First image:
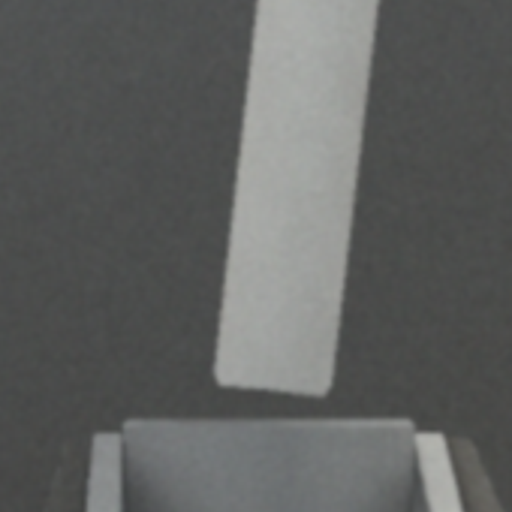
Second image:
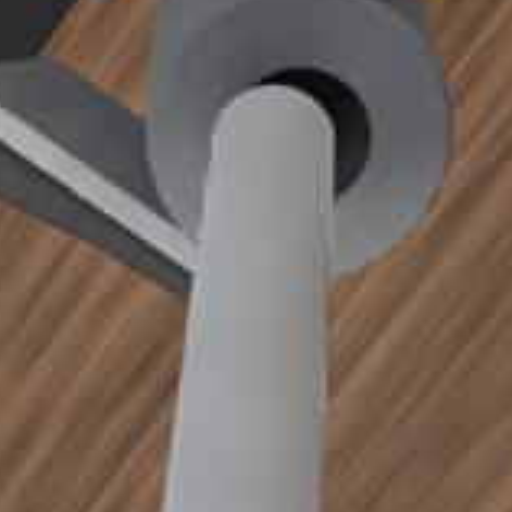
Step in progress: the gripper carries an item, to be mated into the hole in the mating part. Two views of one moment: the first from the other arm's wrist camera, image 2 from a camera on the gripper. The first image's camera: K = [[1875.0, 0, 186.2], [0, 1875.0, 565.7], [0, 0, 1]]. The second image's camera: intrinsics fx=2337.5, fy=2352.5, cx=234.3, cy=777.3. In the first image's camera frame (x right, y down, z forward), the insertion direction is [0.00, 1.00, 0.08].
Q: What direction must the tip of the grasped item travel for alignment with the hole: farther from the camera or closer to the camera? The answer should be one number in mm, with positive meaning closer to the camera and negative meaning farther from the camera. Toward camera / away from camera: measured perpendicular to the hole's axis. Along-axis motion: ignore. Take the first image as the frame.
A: -2.1
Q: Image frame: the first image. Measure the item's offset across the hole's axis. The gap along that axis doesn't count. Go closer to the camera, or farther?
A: Farther.
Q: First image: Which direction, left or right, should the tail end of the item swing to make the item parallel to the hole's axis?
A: Left
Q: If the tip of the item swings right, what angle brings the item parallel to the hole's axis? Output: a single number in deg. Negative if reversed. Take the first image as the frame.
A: 7
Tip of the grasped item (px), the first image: [271, 390]
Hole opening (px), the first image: [268, 420]
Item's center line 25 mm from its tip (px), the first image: [310, 61]
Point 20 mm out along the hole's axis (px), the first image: [269, 160]
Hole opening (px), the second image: [300, 139]
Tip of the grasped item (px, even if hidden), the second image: [274, 139]
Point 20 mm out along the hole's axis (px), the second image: [306, 242]
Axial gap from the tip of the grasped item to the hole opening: 2.3 mm
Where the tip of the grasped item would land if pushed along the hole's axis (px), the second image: [273, 128]
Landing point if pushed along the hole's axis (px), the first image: [271, 420]
